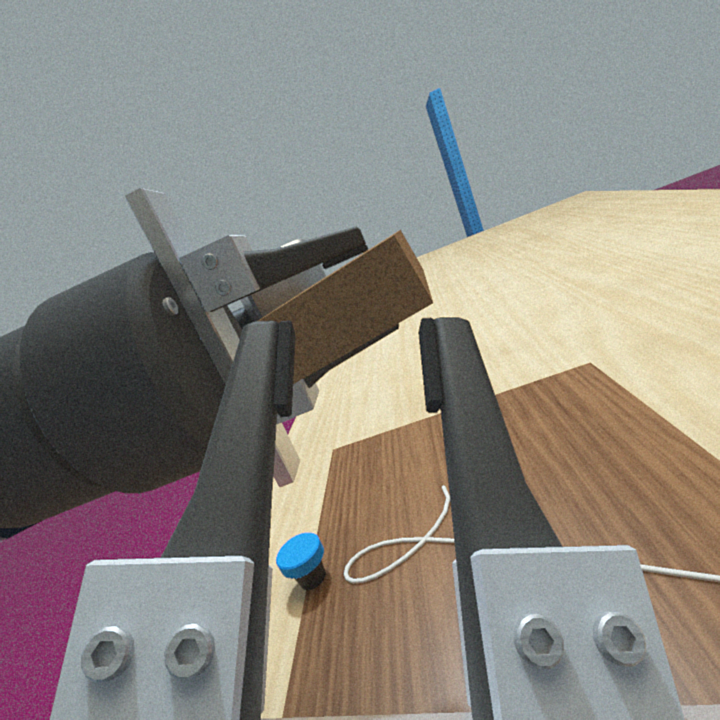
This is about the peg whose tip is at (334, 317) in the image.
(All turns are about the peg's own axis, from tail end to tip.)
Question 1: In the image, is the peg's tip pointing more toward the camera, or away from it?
toward

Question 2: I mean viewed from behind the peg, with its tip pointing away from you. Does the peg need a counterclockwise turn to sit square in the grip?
yes

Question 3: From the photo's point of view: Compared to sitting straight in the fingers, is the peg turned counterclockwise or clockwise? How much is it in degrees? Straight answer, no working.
counterclockwise, 9°
